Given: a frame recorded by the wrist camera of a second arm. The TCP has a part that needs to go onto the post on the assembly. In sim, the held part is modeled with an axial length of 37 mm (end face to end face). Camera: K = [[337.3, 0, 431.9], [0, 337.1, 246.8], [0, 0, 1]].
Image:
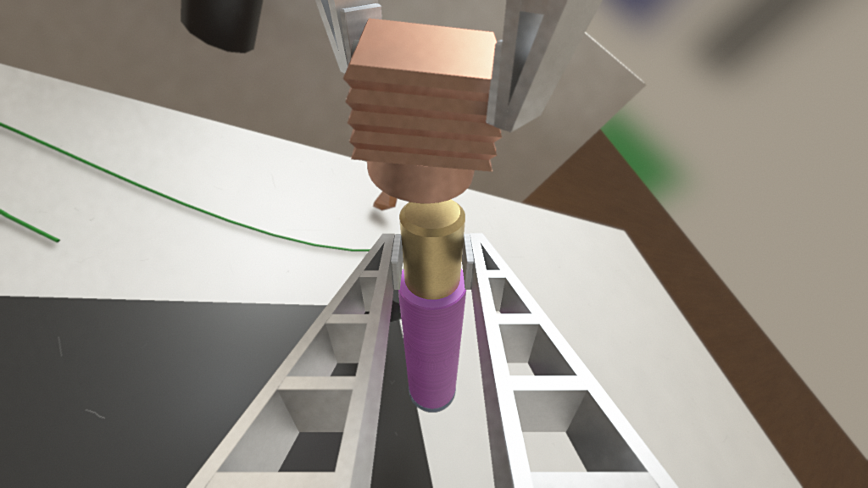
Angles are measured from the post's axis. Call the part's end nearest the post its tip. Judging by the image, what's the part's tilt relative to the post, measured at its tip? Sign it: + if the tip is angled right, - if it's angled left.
-6°

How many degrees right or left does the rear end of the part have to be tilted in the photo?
6° left.

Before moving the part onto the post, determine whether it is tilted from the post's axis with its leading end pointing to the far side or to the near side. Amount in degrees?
Far side, 6 deg

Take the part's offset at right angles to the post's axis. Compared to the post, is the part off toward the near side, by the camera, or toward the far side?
Toward the far side, 5 mm.

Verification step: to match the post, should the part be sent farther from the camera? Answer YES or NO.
NO

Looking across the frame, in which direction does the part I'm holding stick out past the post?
To the left.

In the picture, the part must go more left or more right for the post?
More right

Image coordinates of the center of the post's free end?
[432, 210]

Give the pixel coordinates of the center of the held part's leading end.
[420, 168]

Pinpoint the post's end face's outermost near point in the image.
[432, 228]

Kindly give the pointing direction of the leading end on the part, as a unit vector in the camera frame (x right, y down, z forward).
[-0.10, 0.65, 0.75]

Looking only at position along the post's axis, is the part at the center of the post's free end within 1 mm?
No

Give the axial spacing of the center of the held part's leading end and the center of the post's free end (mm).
13 mm

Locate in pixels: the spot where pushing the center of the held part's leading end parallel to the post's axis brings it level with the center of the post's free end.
[421, 201]

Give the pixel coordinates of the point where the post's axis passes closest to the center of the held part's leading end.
[432, 177]
